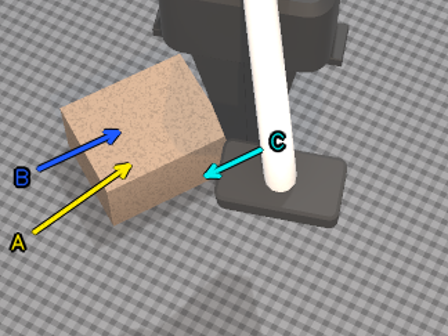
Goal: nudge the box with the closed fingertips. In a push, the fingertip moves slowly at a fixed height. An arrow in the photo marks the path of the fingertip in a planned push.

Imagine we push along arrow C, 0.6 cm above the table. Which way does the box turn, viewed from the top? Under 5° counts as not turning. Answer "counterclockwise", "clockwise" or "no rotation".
clockwise
